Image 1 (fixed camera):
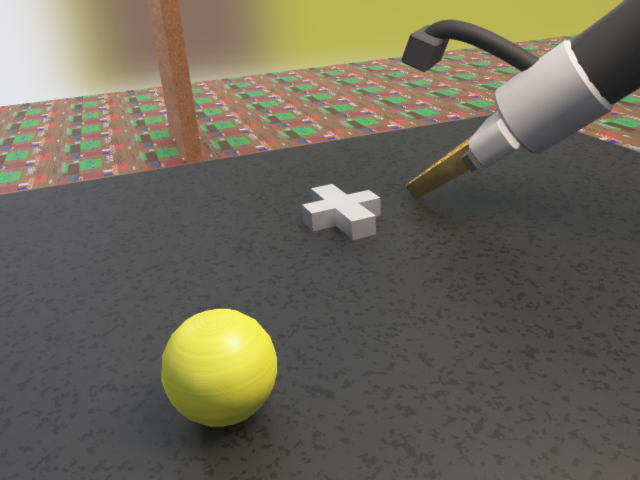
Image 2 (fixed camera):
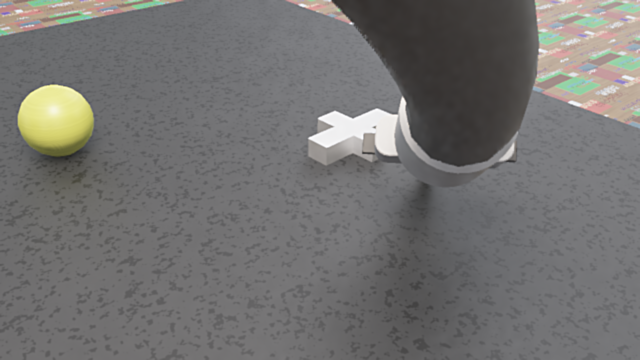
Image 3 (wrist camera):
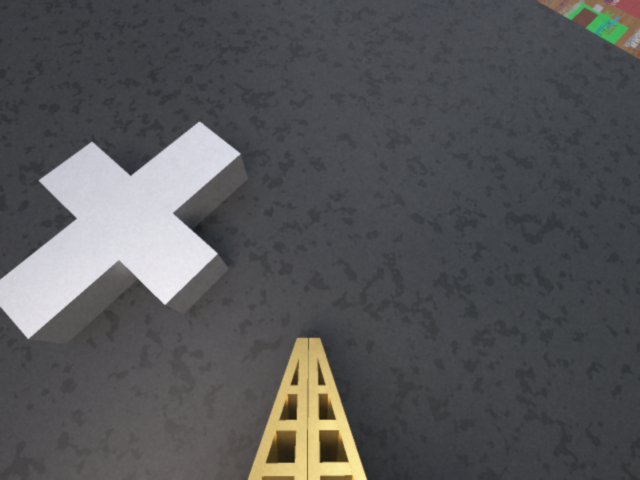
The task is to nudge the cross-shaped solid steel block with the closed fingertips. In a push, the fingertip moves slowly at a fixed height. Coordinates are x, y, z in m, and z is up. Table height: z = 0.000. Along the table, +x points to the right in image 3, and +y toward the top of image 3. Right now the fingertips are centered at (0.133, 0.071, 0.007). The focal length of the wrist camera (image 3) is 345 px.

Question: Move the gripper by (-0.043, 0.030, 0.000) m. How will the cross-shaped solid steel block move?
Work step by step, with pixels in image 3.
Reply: The push goes from (308, 356) to (178, 259).
In image 3, it goes mostly left.
The center of mass is at (136, 226).
The push's line passes through the center of mass.
Pushing left, through the center of mass, slides it with almost no turn.
Answer: It slides along with almost no turn.

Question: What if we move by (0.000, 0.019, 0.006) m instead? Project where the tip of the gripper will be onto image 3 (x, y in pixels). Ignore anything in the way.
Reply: (308, 290)

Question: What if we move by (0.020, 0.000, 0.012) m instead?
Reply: (381, 354)

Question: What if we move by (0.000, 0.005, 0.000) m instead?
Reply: (308, 338)
